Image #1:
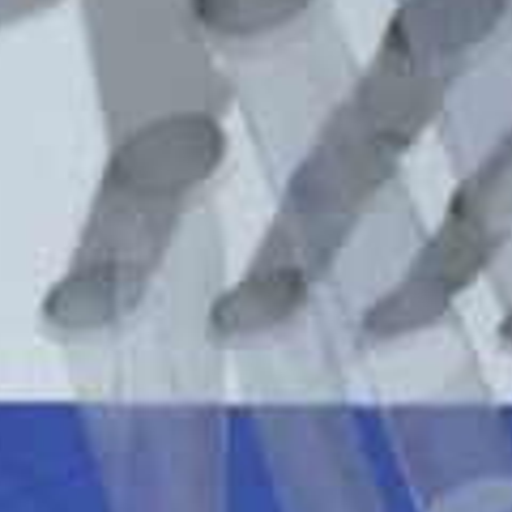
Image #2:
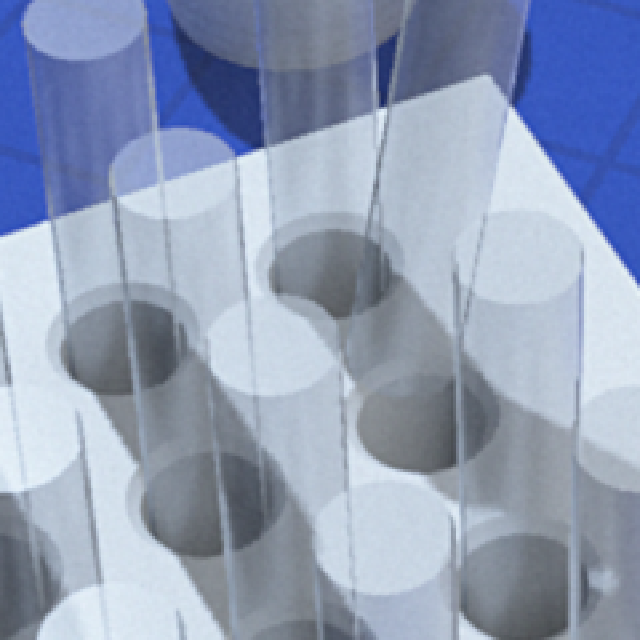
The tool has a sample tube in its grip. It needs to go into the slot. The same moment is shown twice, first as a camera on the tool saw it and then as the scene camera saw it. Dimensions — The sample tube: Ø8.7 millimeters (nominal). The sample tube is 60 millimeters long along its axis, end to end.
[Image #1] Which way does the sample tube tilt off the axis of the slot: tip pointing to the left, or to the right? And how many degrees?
right, 15.5 degrees

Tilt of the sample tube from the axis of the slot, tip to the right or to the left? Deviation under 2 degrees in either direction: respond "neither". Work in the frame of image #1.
right
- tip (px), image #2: (400, 367)
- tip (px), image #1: (170, 215)

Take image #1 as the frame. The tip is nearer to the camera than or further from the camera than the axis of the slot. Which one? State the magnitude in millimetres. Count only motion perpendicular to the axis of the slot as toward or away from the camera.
further, 2 mm

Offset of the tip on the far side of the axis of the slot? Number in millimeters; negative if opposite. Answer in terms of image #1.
2
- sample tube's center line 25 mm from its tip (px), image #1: (170, 483)
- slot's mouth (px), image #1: (172, 167)
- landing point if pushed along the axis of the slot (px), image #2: (401, 389)
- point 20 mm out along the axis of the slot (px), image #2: (413, 226)
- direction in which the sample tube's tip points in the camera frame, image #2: [-0.18, 0.88, 0.43]
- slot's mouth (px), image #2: (421, 413)
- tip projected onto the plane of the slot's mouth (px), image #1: (162, 192)

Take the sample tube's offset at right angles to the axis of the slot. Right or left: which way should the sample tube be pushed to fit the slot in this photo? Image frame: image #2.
It should be pushed to the right.

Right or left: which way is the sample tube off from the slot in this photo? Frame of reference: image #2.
It's off to the left.
